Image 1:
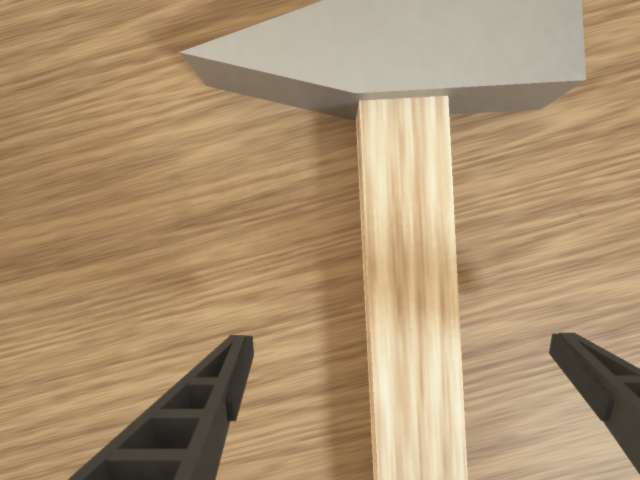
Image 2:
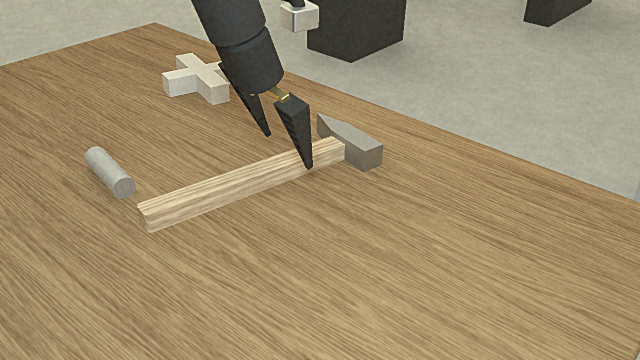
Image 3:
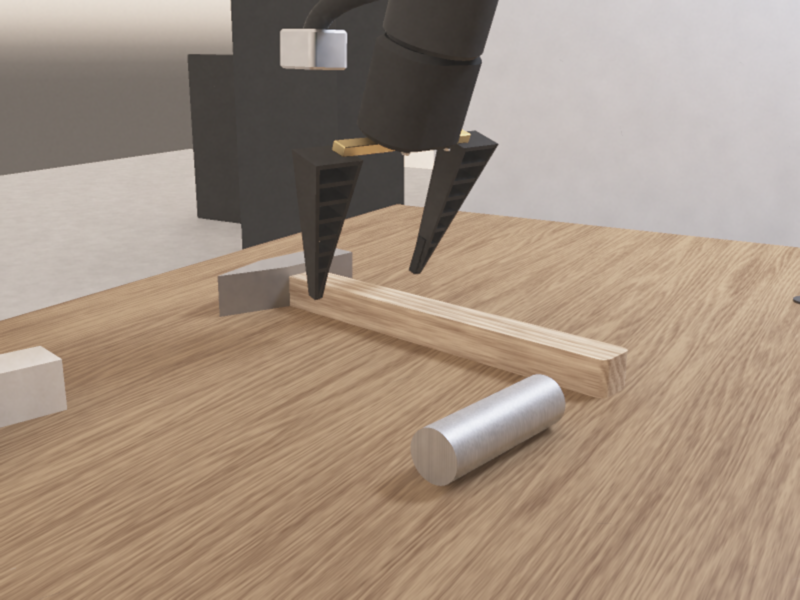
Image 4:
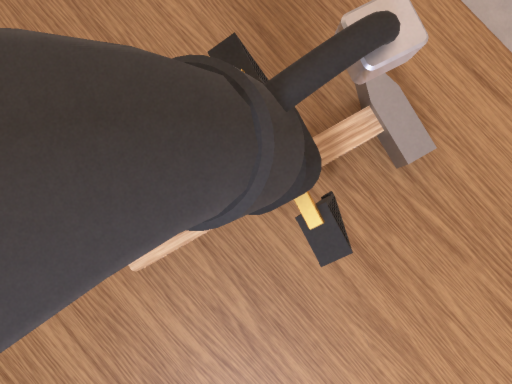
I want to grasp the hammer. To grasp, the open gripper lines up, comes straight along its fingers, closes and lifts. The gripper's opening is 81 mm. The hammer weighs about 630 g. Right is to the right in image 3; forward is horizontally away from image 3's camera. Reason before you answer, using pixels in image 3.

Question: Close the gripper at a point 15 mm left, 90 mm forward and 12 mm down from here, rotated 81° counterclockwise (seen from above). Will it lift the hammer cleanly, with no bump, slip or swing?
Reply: Open fingertips: [322, 258] and [382, 279]
Their height above the table: 15 mm
Way in: clear.
The fingers overlap it by 4 mm from their tips.
They meet a corner or a slope.
That's too steep for friction to hold.
Answer: No.
